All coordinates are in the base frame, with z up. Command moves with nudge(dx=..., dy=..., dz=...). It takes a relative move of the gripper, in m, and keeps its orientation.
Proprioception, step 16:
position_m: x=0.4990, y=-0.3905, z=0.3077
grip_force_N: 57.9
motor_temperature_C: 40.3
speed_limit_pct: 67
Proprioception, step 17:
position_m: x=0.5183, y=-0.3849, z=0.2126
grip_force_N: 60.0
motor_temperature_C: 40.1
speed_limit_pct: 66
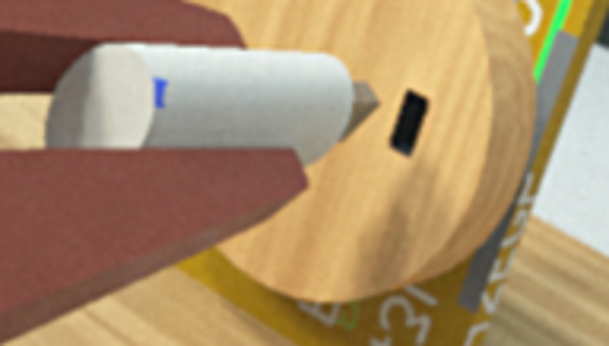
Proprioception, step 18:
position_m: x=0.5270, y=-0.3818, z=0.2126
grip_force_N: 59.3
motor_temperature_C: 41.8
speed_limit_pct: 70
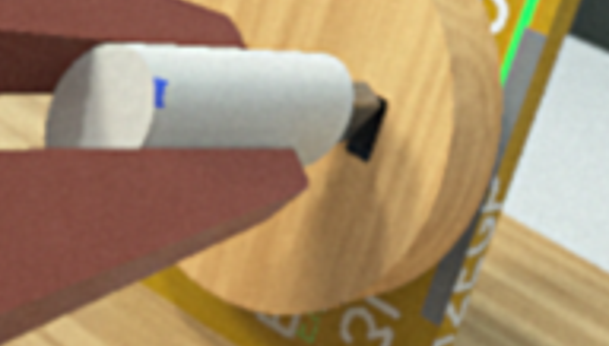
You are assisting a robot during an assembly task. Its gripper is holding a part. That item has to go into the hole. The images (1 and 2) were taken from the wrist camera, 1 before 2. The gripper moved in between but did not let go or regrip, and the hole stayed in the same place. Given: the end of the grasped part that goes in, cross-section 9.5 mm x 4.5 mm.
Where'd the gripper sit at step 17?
x=0.5183, y=-0.3849, z=0.2126
